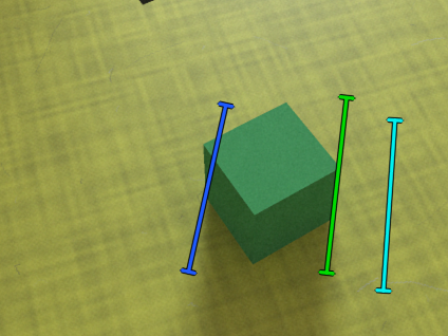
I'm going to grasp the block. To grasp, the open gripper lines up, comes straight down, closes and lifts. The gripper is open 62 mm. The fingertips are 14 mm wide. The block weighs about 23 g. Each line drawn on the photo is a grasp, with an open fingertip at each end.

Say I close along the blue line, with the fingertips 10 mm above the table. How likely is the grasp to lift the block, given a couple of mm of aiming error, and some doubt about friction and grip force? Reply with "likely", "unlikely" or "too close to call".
unlikely
